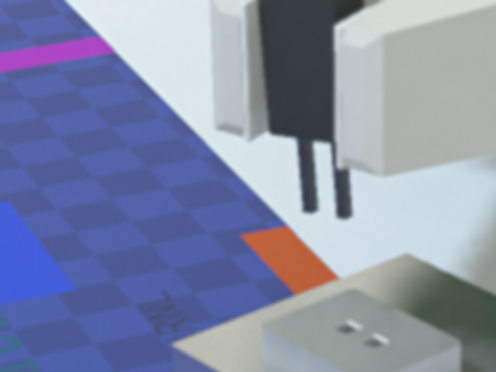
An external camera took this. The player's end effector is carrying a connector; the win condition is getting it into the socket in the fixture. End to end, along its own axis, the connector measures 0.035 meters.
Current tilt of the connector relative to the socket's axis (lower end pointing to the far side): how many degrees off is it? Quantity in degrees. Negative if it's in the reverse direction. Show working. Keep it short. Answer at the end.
Lower end at (327, 214)
20 mm back along its center line: (314, 55)
If it were straight, that would be at (325, 59)
The difference has a component of 4.8 px to the far side
At about 3.11 px/mm, that's 4.8 / 3.11 = 1.5 mm
Its rear end leans asin(1.5 / 20) = 4° that way, so its lower end points to the near side
Answer: -4
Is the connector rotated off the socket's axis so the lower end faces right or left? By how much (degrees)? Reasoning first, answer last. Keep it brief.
Lower end at (327, 214)
20 mm back along its center line: (314, 55)
If it were straight, that would be at (325, 59)
The difference has a component of 10.8 px left
At about 8.47 px/mm, that's 10.8 / 8.47 = 1.3 mm
Its rear end leans asin(1.3 / 20) = 4° that way, so its lower end points right
Answer: right, 4°
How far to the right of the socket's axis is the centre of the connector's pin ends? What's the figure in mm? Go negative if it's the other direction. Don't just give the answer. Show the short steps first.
Lower end at (327, 214), socket at (360, 333)
Gap along the axis ≈ 15.4 mm
Pushed straight in, it lands at (329, 326)
Its miss has a component of 31.0 px left
Scale that way ≈ 8.05 px/mm
Offset = 31.0 / 8.05 = 3.9 mm
Answer: -3.9
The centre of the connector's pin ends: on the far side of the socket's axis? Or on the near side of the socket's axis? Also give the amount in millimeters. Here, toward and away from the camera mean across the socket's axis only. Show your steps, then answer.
Lower end at (327, 214), socket at (360, 333)
Gap along the axis ≈ 15.4 mm
Pushed straight in, it lands at (329, 326)
Its miss has a component of 7.4 px to the far side
Scale that way ≈ 3.68 px/mm
Offset = 7.4 / 3.68 = 2.0 mm
Answer: far side, 2.0 mm
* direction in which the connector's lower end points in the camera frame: [0.11, 0.90, 0.43]
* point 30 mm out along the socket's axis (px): (358, 107)
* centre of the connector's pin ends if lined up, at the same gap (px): (359, 221)
